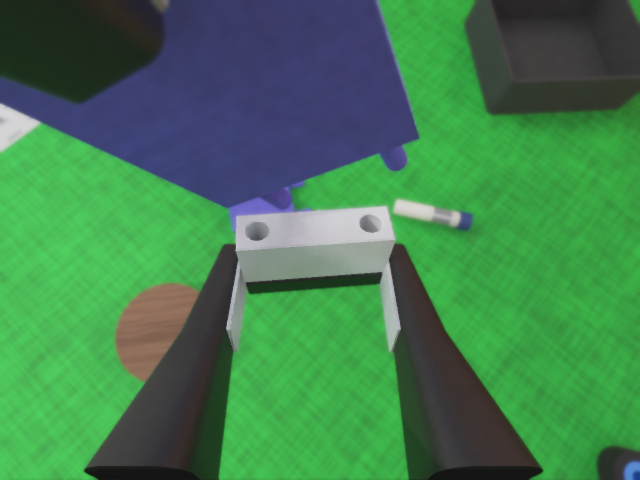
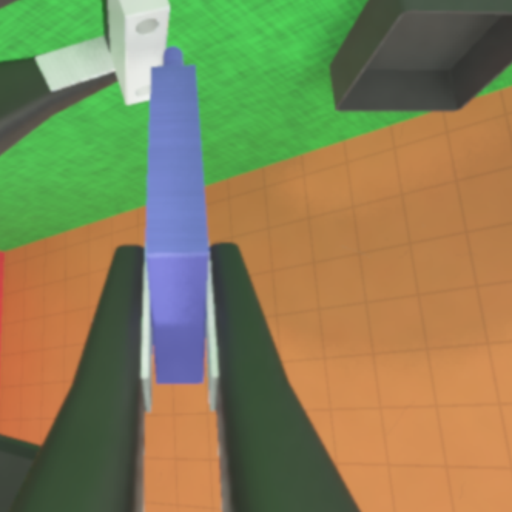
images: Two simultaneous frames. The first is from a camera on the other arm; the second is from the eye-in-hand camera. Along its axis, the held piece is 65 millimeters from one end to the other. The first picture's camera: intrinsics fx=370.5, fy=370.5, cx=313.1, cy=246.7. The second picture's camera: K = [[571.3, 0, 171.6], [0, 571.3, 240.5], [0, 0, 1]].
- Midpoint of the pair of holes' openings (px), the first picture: [314, 226]
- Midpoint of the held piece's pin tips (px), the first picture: [337, 182]
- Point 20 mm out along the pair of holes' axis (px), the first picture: [316, 162]
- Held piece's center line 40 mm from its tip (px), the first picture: [221, 65]
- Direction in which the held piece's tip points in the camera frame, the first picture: [0.40, 0.19, 0.90]
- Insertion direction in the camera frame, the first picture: [-0.01, 0.54, 0.84]
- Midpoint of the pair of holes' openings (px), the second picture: [145, 62]
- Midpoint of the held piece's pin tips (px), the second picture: [173, 103]
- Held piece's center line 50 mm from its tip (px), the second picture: [177, 258]
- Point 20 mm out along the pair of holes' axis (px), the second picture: [171, 136]
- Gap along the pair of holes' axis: 9 mm
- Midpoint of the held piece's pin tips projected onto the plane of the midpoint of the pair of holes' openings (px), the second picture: [162, 70]
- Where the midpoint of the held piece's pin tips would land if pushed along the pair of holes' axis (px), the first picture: [334, 209]
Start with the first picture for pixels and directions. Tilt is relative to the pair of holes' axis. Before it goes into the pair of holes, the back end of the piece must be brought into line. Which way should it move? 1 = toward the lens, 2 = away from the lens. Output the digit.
2
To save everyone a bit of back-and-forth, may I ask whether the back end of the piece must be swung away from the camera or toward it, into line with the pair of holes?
Away
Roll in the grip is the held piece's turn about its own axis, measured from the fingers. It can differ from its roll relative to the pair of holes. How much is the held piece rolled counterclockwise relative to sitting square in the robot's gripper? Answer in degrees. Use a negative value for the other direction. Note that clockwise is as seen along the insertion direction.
0
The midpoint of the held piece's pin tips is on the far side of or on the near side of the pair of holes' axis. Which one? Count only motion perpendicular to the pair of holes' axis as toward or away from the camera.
Far side
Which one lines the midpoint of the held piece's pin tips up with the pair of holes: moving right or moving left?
Left
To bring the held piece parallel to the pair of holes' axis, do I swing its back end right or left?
Right
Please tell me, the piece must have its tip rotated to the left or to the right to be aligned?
To the left.
